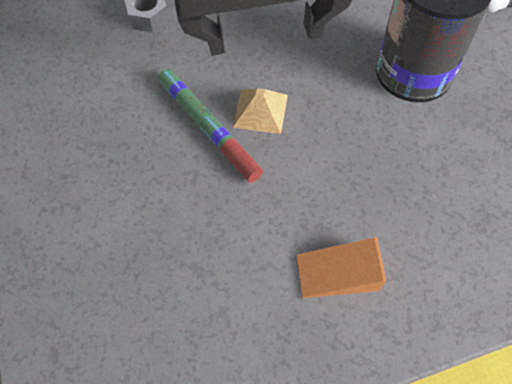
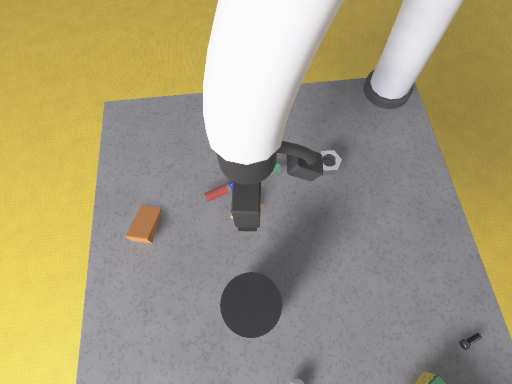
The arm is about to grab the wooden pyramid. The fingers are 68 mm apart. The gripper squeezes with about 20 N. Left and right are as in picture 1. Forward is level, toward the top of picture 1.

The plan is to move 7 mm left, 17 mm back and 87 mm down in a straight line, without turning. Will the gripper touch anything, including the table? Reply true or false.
true
